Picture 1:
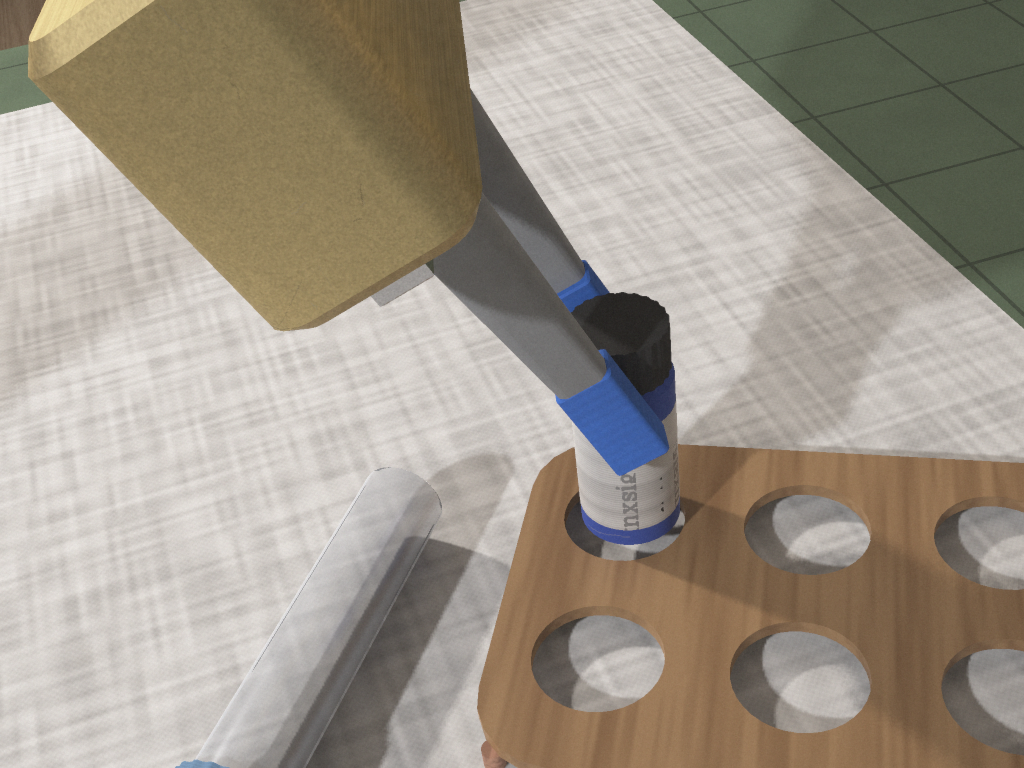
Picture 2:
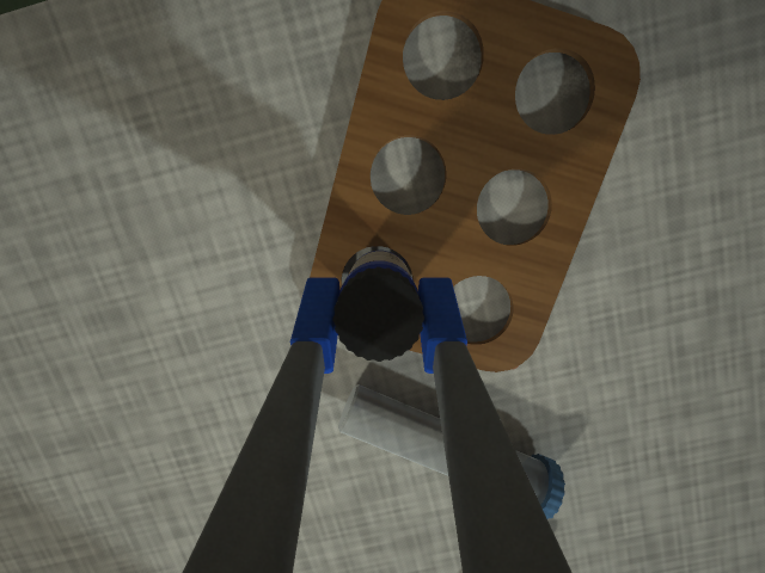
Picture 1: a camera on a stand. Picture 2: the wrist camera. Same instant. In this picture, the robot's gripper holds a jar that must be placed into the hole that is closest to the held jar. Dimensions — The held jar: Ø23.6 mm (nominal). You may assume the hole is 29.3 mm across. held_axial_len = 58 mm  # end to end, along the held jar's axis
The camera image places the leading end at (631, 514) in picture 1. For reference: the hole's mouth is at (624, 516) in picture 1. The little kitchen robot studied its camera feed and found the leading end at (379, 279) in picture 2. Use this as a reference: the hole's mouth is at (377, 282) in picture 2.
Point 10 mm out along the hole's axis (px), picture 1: (622, 486)
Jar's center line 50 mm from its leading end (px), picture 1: (619, 351)
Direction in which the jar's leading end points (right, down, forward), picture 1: [0.11, 0.77, 0.63]
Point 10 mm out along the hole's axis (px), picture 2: (376, 287)
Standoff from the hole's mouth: 1.2 mm
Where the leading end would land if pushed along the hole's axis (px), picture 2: (379, 278)
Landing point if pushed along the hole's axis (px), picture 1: (631, 518)
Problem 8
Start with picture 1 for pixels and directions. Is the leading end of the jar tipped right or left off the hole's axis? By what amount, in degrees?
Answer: 0 degrees
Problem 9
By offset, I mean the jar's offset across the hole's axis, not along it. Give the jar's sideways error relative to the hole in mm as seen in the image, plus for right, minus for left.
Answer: +1.6 mm
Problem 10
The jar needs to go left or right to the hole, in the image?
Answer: Left
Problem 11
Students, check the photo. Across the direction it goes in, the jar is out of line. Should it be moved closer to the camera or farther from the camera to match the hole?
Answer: Farther
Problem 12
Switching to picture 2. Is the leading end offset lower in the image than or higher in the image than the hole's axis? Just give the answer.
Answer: Higher
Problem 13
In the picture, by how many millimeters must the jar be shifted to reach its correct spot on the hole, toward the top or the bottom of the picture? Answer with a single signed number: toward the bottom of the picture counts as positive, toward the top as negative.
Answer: +1.5 mm
